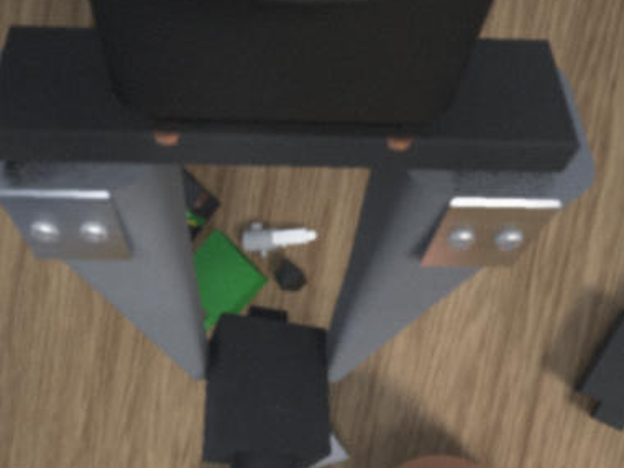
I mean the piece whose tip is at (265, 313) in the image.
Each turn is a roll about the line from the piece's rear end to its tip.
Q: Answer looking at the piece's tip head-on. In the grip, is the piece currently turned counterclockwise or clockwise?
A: counterclockwise
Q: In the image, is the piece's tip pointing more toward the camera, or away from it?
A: away
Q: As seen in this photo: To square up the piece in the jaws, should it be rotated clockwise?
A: no
